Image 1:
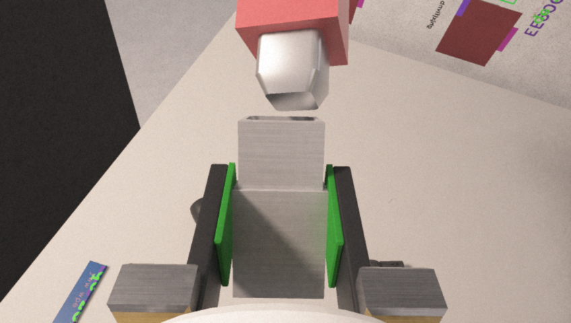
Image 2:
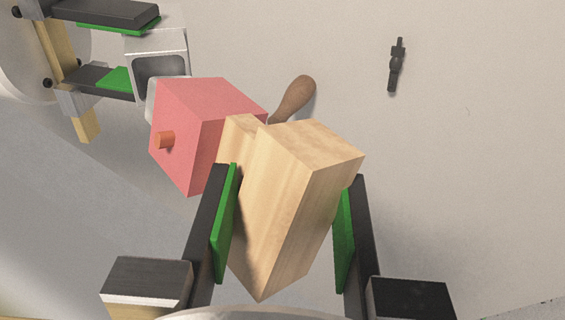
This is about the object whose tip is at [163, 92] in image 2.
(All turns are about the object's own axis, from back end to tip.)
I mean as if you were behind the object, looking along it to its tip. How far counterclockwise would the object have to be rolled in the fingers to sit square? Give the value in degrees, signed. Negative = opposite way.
19
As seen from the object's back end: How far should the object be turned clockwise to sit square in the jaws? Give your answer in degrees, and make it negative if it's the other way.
-19
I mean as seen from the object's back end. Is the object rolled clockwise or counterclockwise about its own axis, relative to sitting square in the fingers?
clockwise
